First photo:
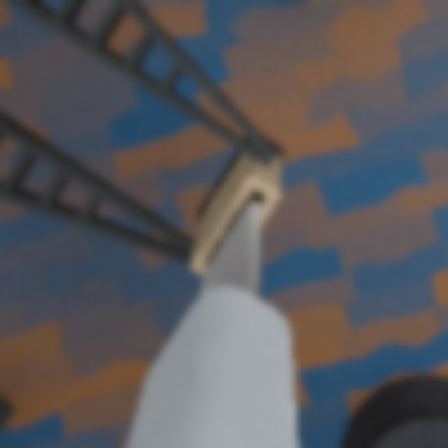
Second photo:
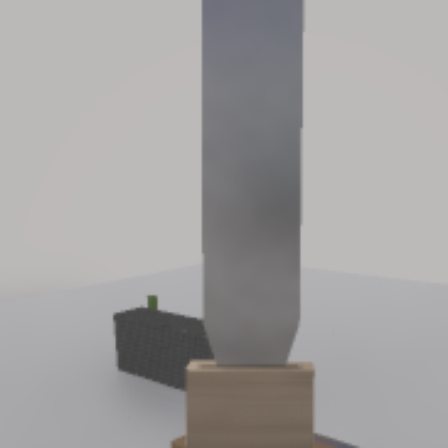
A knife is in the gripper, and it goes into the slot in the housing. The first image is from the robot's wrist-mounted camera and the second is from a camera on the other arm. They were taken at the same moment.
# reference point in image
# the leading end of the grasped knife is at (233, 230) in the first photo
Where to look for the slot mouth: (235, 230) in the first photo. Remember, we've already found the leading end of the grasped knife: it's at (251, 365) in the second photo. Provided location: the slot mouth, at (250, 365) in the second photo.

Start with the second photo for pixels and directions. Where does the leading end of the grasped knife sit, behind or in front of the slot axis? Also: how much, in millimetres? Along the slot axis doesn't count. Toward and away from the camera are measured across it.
0.4 mm in front
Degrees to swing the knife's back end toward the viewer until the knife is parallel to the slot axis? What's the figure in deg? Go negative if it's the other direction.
0
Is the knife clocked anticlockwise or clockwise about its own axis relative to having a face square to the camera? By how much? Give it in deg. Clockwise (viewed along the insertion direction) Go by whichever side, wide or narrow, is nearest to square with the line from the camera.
3 degrees clockwise
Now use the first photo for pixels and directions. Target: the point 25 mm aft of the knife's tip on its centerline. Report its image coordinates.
(229, 263)
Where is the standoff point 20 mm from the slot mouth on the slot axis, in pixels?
(232, 256)
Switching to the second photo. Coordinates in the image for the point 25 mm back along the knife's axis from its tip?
(251, 228)
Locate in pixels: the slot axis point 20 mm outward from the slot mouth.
(251, 256)
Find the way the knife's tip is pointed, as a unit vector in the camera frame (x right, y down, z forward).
[-0.01, 0.99, 0.11]
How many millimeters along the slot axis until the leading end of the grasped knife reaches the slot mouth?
0.2 mm
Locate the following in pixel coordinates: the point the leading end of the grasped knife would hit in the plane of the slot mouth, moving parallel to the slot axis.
(251, 366)
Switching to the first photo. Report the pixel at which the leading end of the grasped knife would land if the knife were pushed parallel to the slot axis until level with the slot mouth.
(233, 230)
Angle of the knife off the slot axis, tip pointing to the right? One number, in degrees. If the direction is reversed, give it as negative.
0
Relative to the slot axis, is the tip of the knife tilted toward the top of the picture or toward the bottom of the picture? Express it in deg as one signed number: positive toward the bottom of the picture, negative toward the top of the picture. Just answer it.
0
